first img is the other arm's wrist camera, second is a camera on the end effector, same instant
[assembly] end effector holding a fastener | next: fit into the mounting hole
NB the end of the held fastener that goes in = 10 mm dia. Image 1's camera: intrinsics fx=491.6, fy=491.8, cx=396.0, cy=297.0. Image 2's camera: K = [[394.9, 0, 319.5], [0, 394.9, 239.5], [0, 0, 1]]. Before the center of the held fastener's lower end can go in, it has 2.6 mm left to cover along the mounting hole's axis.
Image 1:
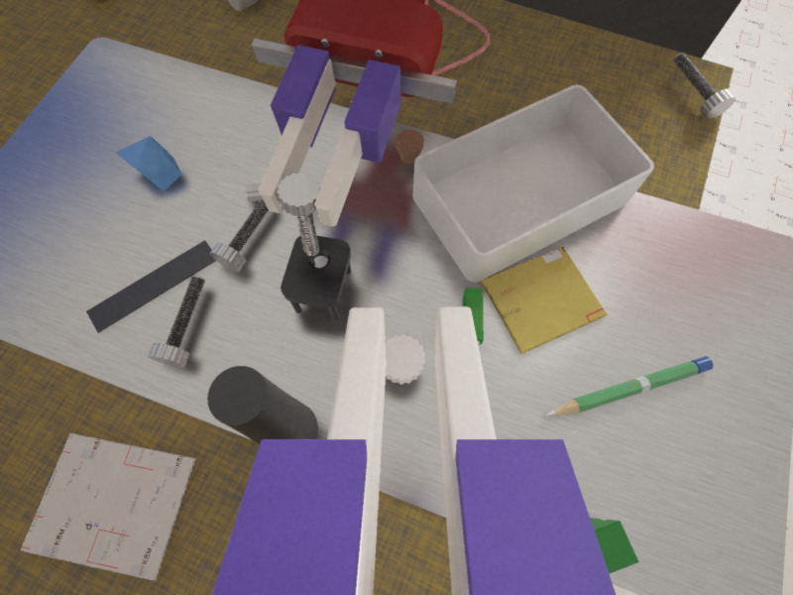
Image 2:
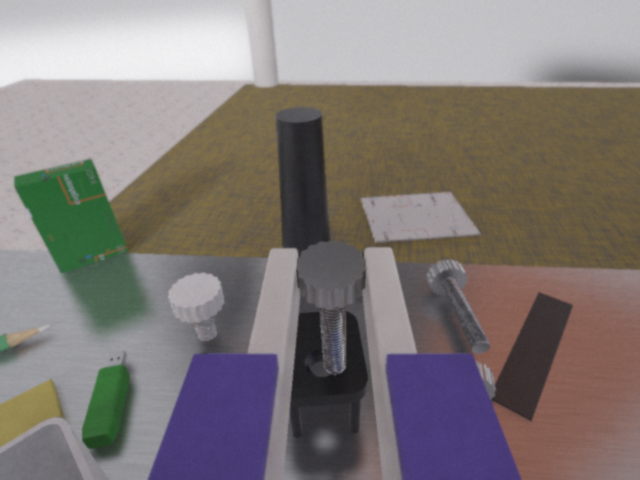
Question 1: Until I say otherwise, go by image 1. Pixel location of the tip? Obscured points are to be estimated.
(311, 250)
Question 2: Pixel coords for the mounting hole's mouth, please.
(319, 258)
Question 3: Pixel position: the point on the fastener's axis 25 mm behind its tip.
(307, 228)
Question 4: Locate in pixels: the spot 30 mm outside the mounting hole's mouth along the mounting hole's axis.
(311, 236)
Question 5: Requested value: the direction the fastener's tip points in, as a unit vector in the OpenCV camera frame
[-0.04, 0.46, 0.89]
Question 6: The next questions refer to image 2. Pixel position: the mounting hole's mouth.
(321, 362)
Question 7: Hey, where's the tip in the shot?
(334, 364)
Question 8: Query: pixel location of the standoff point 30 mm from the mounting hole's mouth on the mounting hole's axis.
(319, 315)
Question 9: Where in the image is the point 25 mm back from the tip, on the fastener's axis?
(333, 330)
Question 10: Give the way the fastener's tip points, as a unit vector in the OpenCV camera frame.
[0.05, 0.75, 0.66]
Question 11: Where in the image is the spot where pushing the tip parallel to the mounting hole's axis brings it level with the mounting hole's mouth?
(334, 368)
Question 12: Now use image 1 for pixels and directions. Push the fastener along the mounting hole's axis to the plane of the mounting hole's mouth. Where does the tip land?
(312, 252)
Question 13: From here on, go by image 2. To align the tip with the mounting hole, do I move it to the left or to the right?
Left
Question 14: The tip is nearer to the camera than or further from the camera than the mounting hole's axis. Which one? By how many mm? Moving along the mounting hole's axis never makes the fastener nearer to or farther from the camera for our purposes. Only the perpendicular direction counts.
3.6 mm nearer
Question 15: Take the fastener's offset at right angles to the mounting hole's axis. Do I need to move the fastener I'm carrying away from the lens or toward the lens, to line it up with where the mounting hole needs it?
I need to move it away from the lens.
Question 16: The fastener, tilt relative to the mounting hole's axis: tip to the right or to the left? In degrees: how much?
1° right
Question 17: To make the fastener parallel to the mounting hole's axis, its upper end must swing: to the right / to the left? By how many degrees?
1° right
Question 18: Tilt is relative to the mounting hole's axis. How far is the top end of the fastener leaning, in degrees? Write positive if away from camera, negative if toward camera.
-5°
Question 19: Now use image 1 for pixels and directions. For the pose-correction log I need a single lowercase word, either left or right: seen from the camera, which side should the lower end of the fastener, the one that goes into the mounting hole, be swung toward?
right
